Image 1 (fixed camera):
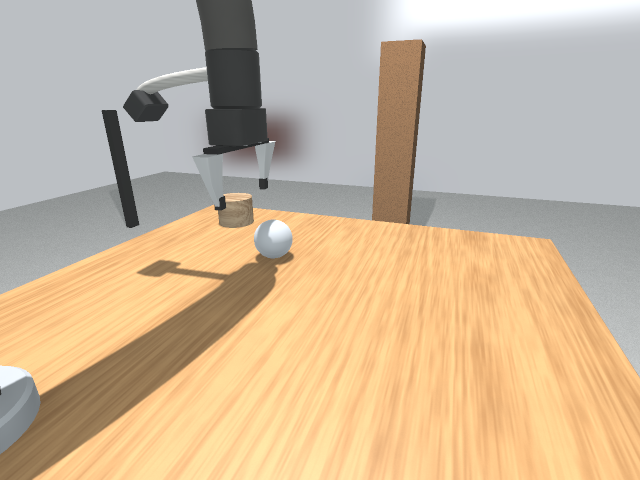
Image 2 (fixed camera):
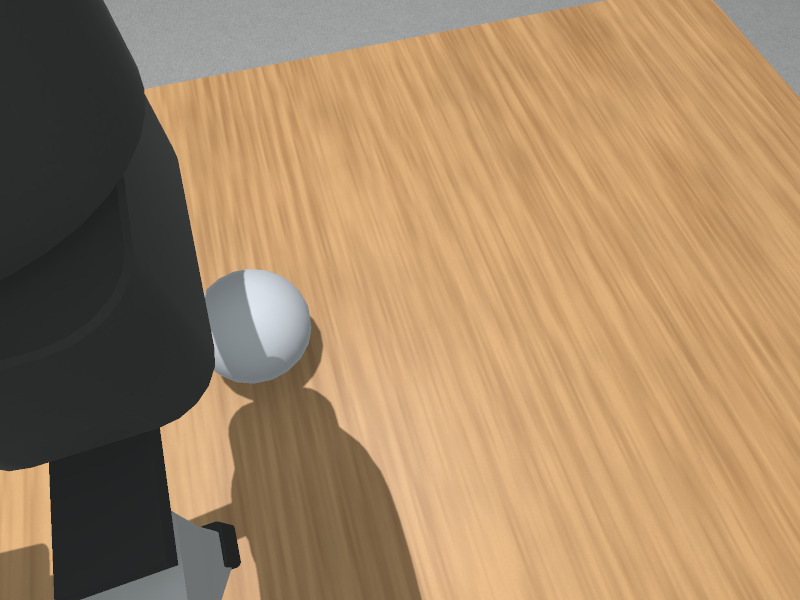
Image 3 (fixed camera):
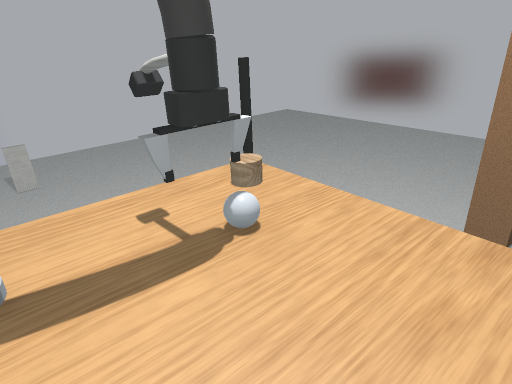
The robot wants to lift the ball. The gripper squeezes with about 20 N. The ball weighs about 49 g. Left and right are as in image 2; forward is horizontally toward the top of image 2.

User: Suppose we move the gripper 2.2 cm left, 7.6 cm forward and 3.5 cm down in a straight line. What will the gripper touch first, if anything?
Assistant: Nothing
